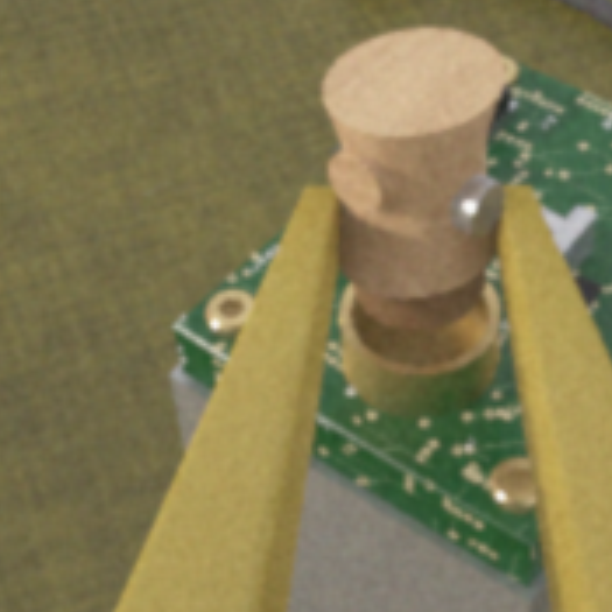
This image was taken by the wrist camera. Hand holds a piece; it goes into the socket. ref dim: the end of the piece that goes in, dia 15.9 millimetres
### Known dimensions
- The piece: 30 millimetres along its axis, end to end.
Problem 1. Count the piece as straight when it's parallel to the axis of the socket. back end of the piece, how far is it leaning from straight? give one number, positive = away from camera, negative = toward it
+6°
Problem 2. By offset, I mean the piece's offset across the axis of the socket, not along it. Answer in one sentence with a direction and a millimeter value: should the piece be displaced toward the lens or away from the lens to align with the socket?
It should be displaced 2.3 mm toward the lens.
